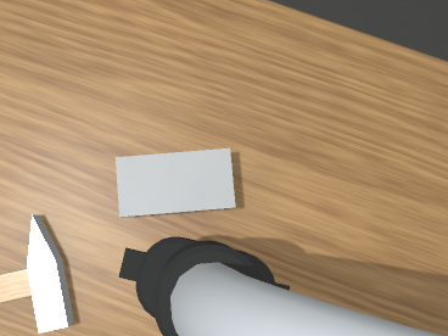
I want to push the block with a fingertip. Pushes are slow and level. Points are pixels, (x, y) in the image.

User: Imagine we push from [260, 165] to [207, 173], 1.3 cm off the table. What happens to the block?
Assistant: It slides along with almost no turn.
